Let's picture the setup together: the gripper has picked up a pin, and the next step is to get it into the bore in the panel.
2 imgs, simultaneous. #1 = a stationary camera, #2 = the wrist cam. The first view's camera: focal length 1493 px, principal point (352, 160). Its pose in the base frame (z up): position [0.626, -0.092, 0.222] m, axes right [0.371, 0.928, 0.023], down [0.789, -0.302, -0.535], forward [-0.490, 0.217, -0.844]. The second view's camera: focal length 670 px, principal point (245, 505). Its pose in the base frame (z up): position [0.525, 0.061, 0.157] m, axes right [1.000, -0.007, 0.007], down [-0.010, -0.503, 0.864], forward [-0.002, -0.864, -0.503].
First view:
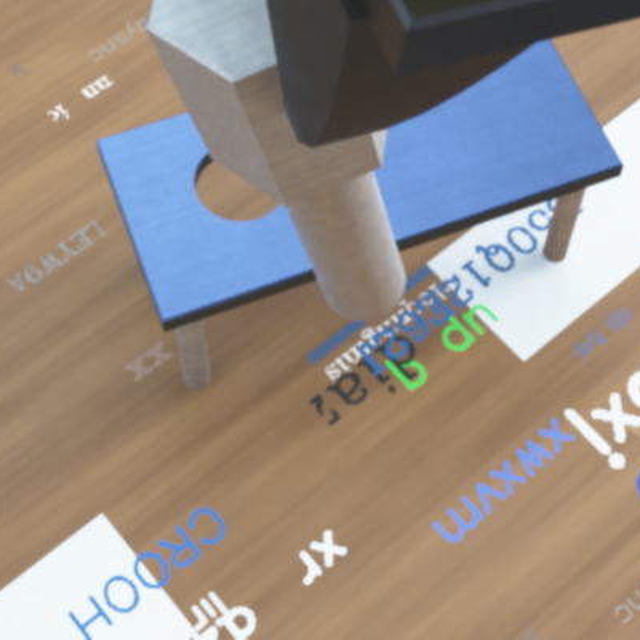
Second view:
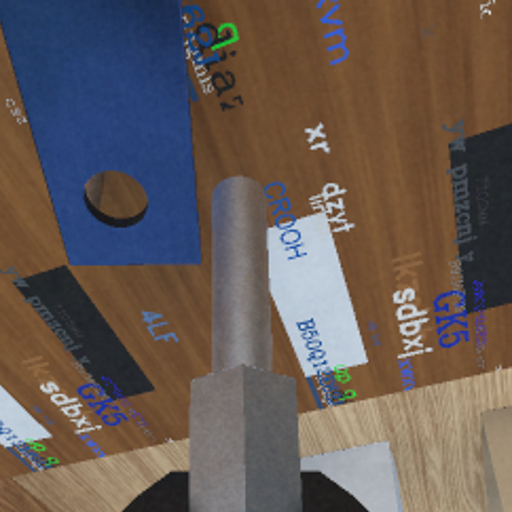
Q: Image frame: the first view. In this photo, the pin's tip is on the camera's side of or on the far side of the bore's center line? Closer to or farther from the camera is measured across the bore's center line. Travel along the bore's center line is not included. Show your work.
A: The first view: tip at (365, 285), bore at (241, 180)
The second view: tip at (238, 193), bore at (115, 200)
Let g be the gap along the axis, d the offset away from the first view's camera, and s the offset to the right in the first view
s ≈ 20.7 mm
In the first view it looks -18.6 mm out along the axis: 0.53 g + 0.85 d - 0.06 s = -18.6
In the second view it looks -8.3 mm out along the axis: 0.59 g - 0.05 d - 0.8 s = -8.3
Solving: g = 11.7 mm, d = -27.7 mm
=> camera's side

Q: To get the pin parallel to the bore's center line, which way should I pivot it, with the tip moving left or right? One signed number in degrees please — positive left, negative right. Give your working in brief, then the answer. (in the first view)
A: Tip at (365, 285)
50 mm back along its center line: (311, 140)
If it were straight, that would be at (376, 112)
The difference has a component of 66.3 px left
At about 7.51 px/mm, that's 66.3 / 7.51 = 8.8 mm
Its rear end leans asin(8.8 / 50) = 10° that way, so its tip points right
=> +10

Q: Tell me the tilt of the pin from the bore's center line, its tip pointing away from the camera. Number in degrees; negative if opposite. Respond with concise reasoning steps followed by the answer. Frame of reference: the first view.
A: Tip at (365, 285)
50 mm back along its center line: (311, 140)
If it were straight, that would be at (376, 112)
The difference has a component of 24.0 px towards the camera
At about 6.25 px/mm, that's 24.0 / 6.25 = 3.8 mm
Its rear end leans asin(3.8 / 50) = 4° that way, so its tip points away from the camera
=> +4

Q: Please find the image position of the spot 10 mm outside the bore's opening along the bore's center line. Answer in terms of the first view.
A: (239, 149)

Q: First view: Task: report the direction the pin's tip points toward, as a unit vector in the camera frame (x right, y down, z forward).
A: [0.15, 0.46, 0.88]

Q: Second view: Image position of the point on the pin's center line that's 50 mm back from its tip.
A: (242, 370)

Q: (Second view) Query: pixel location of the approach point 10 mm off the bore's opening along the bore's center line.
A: (112, 224)

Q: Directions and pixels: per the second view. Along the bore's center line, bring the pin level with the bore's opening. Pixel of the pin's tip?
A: (238, 164)

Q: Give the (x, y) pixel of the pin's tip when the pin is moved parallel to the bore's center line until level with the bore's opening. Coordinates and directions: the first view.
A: (363, 318)

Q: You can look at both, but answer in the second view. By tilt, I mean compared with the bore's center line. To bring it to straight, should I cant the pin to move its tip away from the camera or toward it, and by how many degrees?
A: Tip away from the camera, 11°

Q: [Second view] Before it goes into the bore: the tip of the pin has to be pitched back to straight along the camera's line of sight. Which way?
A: Away from the lens

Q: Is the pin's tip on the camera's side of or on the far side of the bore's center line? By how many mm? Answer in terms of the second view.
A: camera's side, 15.1 mm

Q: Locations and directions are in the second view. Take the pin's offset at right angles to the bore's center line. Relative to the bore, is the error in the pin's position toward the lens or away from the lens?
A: Toward the lens
